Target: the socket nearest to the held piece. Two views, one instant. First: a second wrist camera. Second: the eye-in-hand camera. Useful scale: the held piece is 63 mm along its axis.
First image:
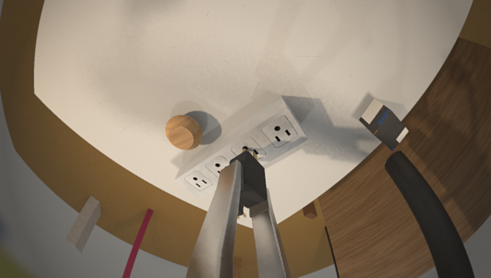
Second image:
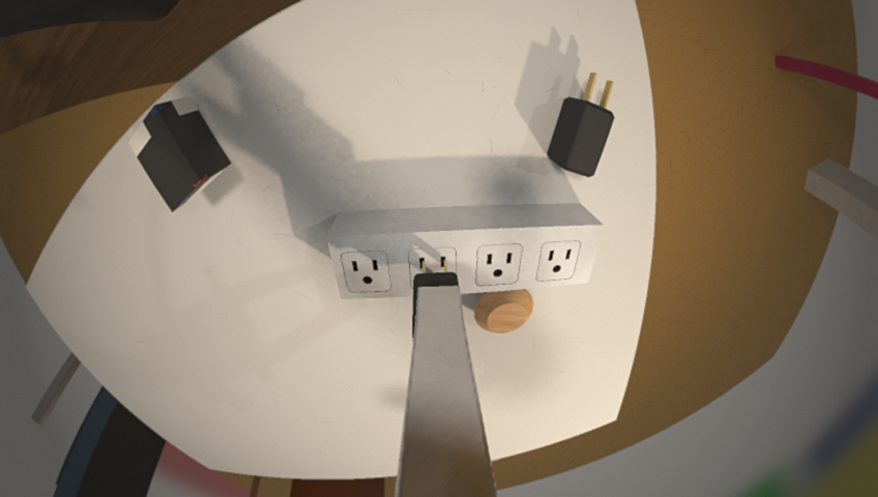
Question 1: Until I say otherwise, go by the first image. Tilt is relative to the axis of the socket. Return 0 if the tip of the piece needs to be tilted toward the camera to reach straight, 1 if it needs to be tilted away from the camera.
0
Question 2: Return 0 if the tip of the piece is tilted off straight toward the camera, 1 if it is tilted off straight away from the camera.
1
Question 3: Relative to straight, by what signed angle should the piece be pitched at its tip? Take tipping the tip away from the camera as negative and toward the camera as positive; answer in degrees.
+3°
